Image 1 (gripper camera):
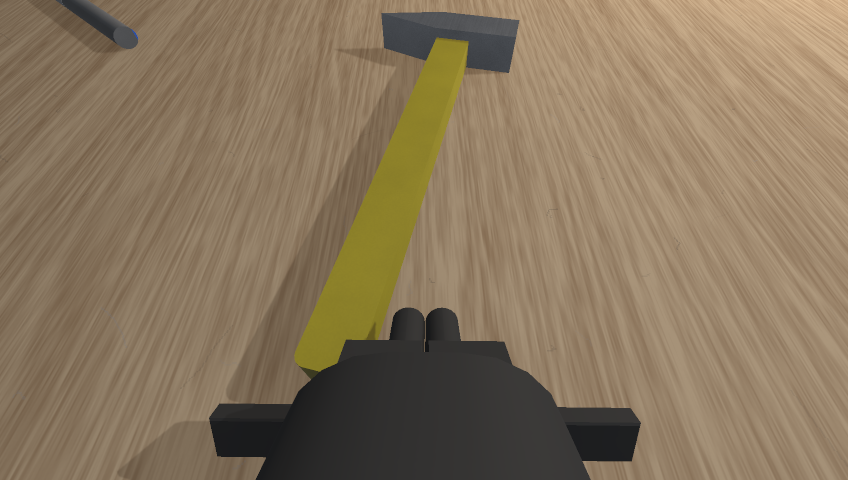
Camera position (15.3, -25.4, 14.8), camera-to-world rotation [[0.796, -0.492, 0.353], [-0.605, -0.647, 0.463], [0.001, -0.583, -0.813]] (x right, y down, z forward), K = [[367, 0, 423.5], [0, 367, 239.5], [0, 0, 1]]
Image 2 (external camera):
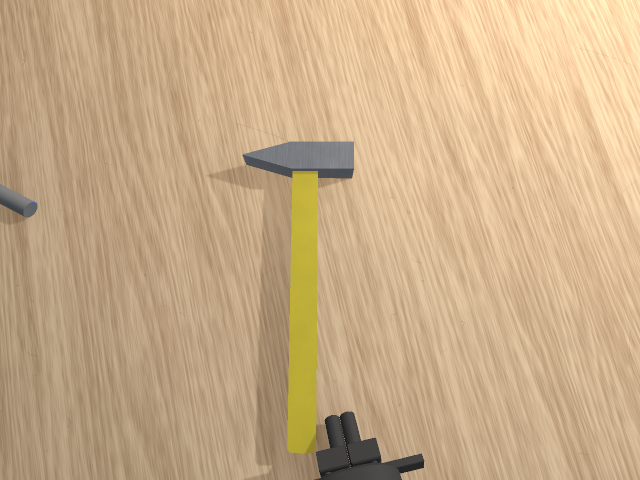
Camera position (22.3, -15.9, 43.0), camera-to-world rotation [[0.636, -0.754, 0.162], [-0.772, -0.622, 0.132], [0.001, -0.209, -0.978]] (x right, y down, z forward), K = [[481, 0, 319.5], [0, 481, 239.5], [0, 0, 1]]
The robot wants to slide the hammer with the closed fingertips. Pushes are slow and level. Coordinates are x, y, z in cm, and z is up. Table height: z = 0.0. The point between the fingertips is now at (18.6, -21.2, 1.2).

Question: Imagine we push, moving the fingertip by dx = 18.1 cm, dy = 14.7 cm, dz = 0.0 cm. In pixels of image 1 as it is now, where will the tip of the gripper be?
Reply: (498, 41)

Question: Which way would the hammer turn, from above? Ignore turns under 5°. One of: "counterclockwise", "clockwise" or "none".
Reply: counterclockwise
